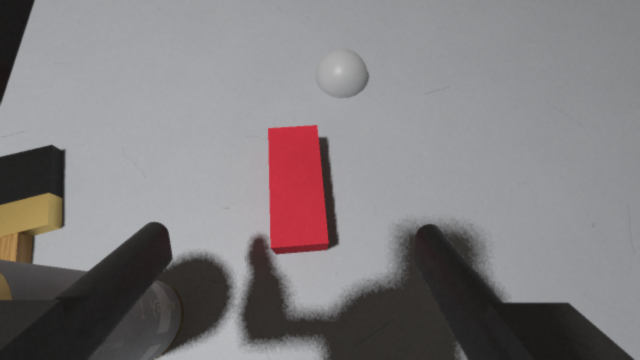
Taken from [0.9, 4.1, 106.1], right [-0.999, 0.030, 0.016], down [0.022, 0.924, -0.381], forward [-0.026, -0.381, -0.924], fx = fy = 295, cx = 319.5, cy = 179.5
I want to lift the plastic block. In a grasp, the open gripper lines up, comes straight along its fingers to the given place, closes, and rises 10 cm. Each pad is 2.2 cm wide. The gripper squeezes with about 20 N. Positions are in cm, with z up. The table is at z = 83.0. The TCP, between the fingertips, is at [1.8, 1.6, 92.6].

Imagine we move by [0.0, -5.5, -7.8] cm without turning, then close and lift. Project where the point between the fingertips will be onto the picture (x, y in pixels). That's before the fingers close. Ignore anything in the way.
[300, 190]

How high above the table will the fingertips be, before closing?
1.8 cm

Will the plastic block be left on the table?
No.
